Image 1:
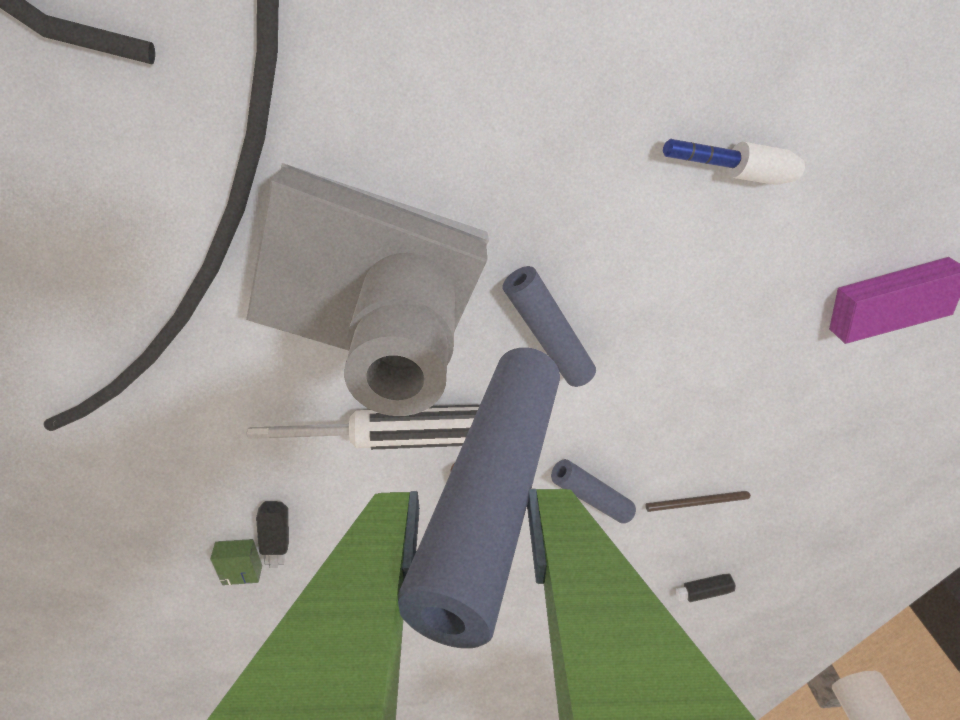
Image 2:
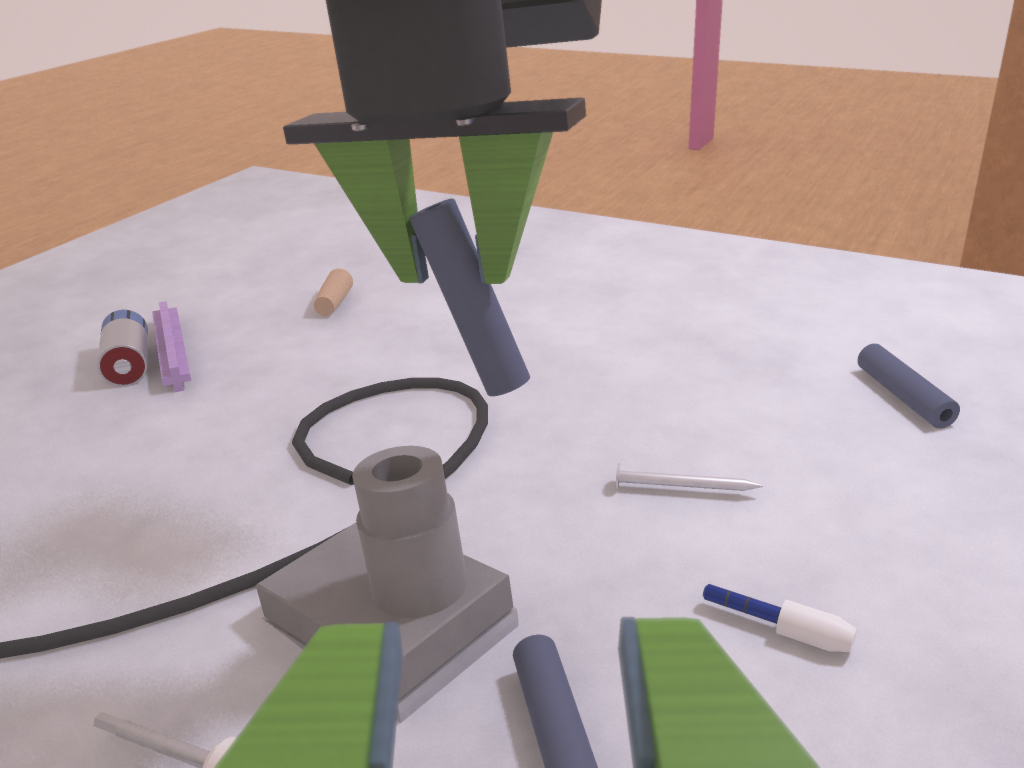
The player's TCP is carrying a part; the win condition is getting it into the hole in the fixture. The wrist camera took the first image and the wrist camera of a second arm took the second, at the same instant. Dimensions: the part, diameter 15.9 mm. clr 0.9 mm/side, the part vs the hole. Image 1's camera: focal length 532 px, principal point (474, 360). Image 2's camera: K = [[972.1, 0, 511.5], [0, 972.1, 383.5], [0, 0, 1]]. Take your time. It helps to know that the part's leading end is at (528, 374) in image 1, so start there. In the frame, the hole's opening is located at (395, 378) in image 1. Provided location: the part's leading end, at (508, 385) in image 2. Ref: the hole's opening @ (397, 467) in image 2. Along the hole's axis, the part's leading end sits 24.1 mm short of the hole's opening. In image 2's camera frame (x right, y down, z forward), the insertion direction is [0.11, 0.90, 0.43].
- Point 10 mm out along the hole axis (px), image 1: (392, 400)
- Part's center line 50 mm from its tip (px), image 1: (470, 540)
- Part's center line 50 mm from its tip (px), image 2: (449, 250)
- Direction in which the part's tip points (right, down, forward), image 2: [0.38, 0.88, 0.29]
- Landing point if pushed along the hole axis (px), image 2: (516, 446)
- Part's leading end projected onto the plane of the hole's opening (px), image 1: (519, 321)
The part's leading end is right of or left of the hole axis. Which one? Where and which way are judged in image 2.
Right
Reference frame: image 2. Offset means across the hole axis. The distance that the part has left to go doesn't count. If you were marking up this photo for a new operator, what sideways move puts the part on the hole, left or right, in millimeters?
Left, 42 mm
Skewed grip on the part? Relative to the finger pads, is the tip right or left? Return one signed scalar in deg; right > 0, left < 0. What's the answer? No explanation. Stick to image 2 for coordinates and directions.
17
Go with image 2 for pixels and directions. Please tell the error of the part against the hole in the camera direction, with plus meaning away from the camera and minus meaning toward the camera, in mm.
+1 mm
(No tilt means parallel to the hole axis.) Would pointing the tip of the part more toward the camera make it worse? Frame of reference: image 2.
Yes
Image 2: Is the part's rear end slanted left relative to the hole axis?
Yes
